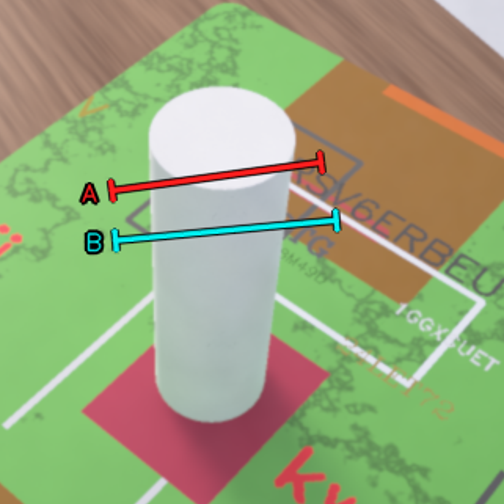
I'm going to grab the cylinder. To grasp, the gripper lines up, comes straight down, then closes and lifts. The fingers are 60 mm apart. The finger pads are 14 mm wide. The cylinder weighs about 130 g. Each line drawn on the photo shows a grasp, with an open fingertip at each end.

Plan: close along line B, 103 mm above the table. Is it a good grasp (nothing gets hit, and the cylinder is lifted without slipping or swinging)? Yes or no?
No
